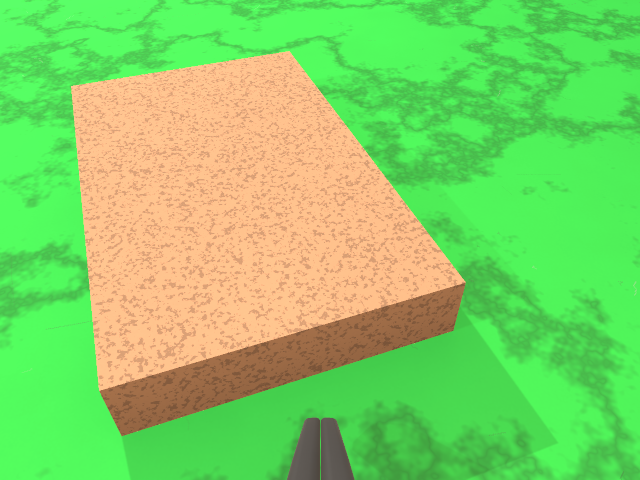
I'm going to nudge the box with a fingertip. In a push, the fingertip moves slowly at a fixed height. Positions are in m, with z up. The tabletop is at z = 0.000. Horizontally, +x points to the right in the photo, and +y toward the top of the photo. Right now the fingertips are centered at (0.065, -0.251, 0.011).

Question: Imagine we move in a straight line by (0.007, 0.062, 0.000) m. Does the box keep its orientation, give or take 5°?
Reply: No.

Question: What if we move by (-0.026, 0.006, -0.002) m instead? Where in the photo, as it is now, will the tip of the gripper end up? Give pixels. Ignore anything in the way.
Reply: (215, 412)

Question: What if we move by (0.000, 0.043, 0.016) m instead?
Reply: (320, 253)
